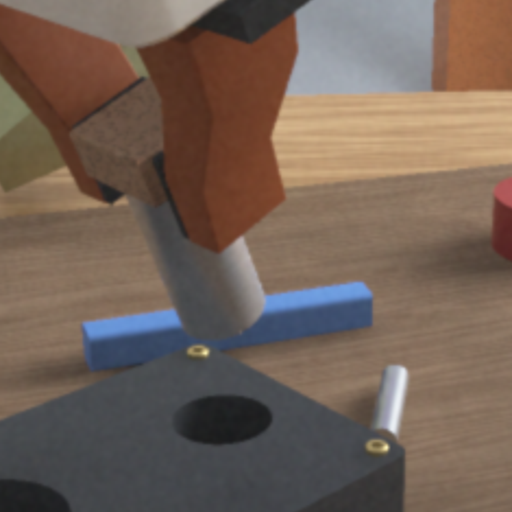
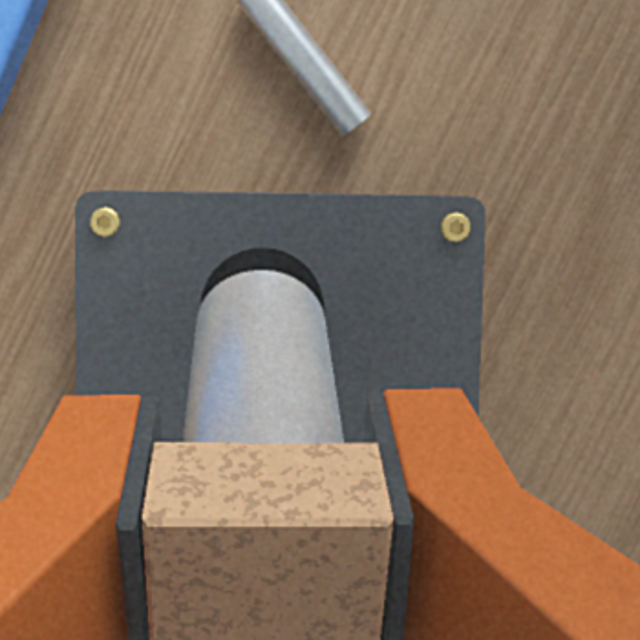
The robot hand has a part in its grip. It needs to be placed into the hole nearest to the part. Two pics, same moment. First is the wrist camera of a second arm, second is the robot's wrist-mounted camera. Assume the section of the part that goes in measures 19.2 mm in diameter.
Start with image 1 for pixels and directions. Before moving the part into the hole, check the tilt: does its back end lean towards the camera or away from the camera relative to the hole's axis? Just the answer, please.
Towards
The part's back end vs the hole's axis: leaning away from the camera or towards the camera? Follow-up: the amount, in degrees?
Towards, 14.1°
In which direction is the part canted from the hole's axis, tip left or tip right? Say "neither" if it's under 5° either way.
Right
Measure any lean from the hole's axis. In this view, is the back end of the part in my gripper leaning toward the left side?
Yes
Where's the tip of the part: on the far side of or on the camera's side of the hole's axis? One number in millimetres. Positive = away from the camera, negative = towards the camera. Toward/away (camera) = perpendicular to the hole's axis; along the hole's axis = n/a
1.2
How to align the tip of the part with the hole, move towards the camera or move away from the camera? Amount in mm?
Towards, 1.2 mm
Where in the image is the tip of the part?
(224, 313)
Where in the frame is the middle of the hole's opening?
(222, 419)
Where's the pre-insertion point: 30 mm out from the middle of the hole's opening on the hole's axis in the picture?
(217, 299)
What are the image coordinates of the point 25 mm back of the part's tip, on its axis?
(189, 225)
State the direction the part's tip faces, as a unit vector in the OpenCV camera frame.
[0.17, 0.73, 0.67]
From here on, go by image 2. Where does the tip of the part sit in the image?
(260, 324)
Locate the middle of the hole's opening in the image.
(262, 309)
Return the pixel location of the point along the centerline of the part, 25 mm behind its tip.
(262, 428)
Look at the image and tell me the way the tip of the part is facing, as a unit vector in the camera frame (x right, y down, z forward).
[-0.01, -0.43, 0.90]
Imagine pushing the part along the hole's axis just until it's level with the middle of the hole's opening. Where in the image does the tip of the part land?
(261, 300)
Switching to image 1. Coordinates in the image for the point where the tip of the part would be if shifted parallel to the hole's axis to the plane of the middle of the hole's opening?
(228, 416)
